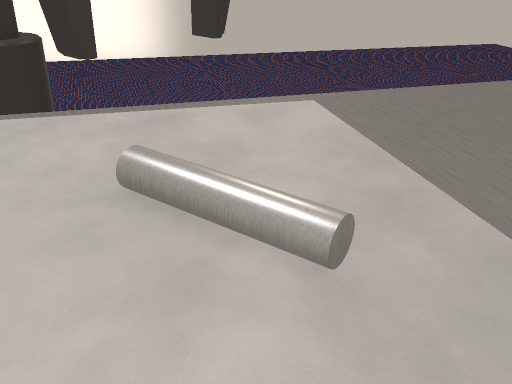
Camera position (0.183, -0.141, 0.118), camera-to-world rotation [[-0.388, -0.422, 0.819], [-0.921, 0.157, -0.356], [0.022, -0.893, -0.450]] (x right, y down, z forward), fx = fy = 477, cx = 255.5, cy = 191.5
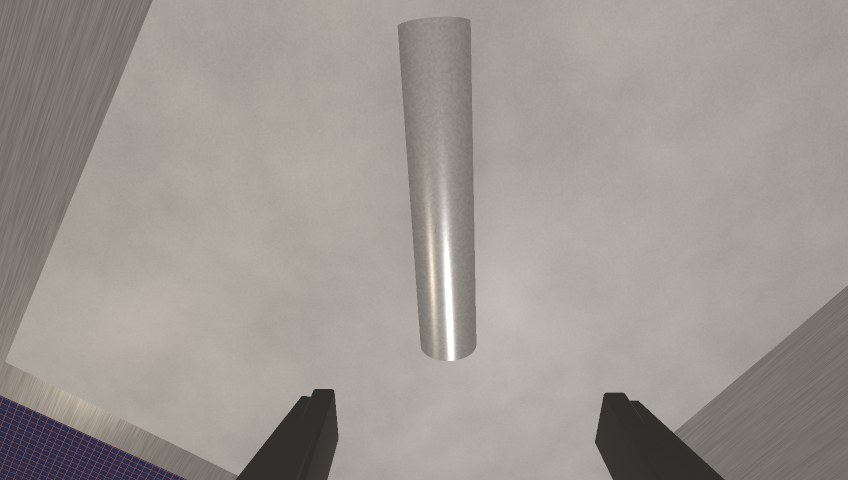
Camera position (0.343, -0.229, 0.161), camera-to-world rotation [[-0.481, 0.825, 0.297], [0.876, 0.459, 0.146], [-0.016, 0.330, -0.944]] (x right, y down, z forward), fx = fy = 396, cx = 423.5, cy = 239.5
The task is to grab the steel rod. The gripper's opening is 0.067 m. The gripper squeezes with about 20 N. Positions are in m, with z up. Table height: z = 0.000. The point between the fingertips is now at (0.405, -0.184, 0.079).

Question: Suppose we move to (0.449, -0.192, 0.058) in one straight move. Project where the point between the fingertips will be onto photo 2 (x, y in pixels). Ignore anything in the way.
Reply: (372, 447)

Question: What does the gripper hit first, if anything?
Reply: Nothing

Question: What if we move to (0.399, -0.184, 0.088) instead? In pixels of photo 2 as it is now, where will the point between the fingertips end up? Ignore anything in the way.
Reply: (483, 424)

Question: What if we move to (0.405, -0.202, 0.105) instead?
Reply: (395, 477)

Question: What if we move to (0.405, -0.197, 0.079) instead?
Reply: (421, 394)

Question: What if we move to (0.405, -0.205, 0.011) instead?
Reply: (407, 270)

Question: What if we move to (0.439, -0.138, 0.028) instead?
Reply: (509, 422)

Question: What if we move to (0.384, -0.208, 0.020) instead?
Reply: (427, 231)
